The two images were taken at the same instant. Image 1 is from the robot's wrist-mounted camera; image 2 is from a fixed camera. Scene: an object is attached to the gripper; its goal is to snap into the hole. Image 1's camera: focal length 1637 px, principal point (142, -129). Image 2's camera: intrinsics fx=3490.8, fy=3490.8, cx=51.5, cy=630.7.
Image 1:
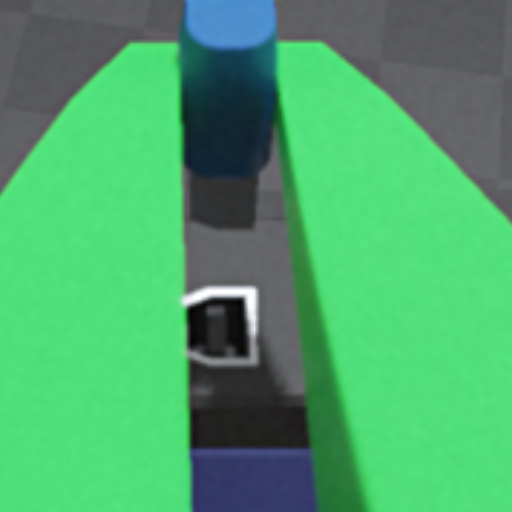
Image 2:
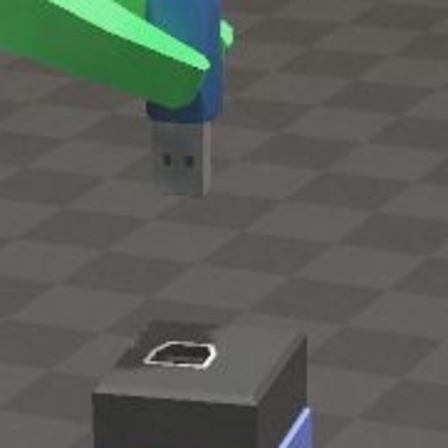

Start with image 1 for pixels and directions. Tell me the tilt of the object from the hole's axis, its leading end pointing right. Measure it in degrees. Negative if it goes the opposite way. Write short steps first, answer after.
Leading end at (221, 200)
30 mm back along its center line: (229, 36)
If it were straight, that would be at (226, 41)
The difference has a component of 2.7 px right
At about 9.91 px/mm, that's 2.7 / 9.91 = 0.3 mm
Its tail end leans asin(0.3 / 30) = 1° that way, so its leading end points left
Answer: -1

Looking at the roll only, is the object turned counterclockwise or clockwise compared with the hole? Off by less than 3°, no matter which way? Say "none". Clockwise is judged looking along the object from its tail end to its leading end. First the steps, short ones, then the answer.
Across its leading end, its midline runs from (189, 200) to (253, 200)
Matched to the hole, that would run from (189, 200) to (253, 200)
So it's rolled about 0°
Answer: none

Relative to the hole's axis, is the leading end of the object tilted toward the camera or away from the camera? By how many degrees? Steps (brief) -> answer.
Leading end at (221, 200)
30 mm back along its center line: (229, 36)
If it were straight, that would be at (226, 41)
The difference has a component of 5.2 px away from the camera
At about 7.84 px/mm, that's 5.2 / 7.84 = 0.7 mm
Its tail end leans asin(0.7 / 30) = 1° that way, so its leading end points toward the camera
Answer: toward, 1°

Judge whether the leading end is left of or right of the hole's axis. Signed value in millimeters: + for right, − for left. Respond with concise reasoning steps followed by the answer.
Leading end at (221, 200), hole at (216, 326)
Gap along the axis ≈ 27.7 mm
Pushed straight in, it lands at (217, 318)
Its miss has a component of 0.4 px right
Scale that way ≈ 7.93 px/mm
Offset = 0.4 / 7.93 = 0.1 mm
Answer: 0.1

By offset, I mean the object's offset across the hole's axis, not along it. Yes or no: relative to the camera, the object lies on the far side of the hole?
Yes

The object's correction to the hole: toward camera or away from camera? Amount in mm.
Toward camera, 1.2 mm.

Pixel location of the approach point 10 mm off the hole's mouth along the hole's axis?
(218, 287)

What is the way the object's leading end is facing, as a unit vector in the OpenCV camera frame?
[0.01, 0.70, 0.71]

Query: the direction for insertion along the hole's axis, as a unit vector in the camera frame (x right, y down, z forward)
[0.02, 0.69, 0.73]

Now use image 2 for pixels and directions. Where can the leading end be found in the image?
(184, 187)

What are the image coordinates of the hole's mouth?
(182, 354)

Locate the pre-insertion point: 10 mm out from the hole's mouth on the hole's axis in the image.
(181, 295)

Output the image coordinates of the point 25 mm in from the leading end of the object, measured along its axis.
(183, 31)

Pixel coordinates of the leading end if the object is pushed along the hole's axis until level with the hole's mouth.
(189, 355)
